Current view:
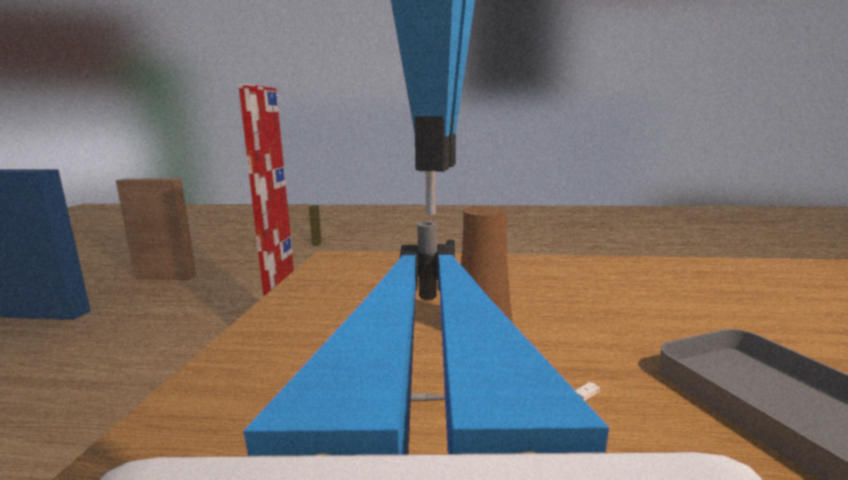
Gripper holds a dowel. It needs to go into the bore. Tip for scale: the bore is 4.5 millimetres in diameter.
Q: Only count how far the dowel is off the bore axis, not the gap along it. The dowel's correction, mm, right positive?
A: -1.8 mm

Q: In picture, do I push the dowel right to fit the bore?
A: No

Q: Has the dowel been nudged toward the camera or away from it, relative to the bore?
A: Away from it
